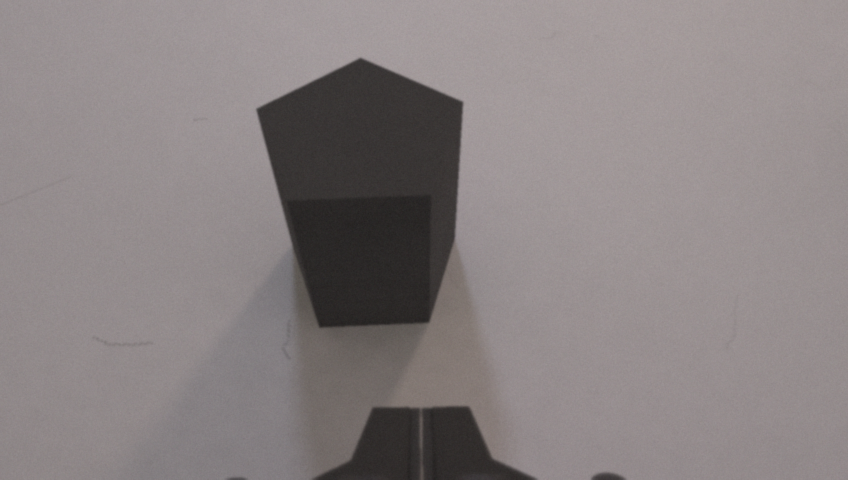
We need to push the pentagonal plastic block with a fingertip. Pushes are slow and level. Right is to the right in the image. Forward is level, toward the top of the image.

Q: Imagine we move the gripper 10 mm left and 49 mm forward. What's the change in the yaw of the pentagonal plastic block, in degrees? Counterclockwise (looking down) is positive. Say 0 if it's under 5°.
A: 0
